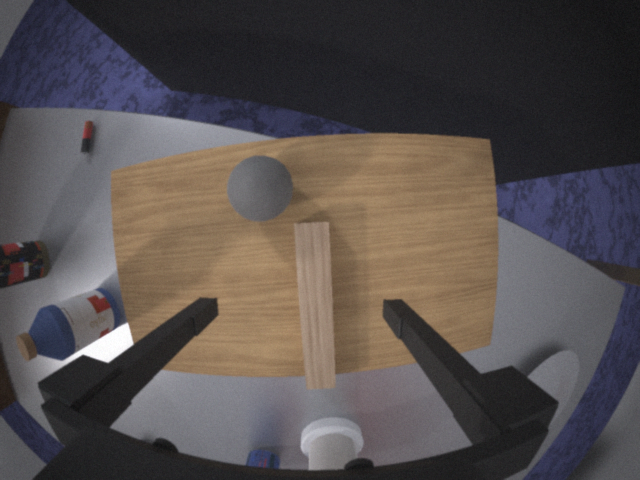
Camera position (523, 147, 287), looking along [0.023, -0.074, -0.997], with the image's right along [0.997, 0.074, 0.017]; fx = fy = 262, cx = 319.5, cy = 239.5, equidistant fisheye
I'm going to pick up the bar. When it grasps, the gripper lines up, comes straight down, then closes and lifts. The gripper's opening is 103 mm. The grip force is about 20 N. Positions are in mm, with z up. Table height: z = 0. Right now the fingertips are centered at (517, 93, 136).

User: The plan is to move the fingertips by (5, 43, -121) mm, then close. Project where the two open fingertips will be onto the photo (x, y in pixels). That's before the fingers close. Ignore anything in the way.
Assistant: (264, 231) and (362, 231)

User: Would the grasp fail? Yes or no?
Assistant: No

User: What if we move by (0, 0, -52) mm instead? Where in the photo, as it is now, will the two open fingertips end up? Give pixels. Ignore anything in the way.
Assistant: (240, 286) and (366, 286)

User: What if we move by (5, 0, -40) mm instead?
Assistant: (242, 290) and (376, 291)

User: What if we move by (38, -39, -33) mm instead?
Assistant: (281, 344) and (411, 340)

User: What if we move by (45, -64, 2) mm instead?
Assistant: (285, 397) and (428, 388)
